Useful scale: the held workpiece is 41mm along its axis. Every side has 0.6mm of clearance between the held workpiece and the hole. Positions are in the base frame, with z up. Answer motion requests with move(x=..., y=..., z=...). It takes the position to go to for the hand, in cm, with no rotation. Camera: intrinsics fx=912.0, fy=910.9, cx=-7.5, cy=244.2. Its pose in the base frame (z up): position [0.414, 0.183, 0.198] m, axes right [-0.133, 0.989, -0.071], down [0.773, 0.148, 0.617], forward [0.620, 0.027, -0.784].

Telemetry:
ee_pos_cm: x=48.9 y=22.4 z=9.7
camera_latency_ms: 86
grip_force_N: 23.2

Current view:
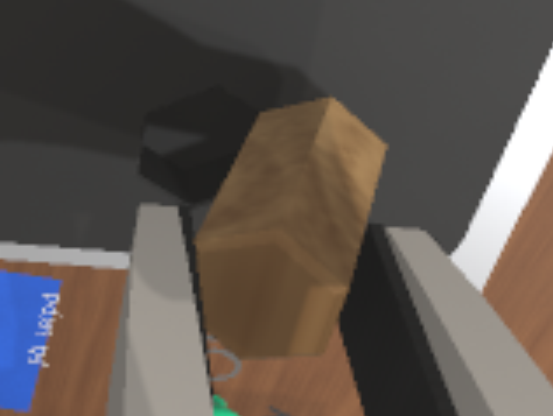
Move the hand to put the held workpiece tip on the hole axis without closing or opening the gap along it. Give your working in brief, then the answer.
Now at x=48.9 y=22.4 z=9.7
Move by x=0.6 y=-1.6 z=0.0
x: 48.9 + 0.6 = 49.5
y: 22.4 - 1.6 = 20.8
z: 9.7 + 0.0 = 9.7
Final answer: move(x=49.5, y=20.8, z=9.7)
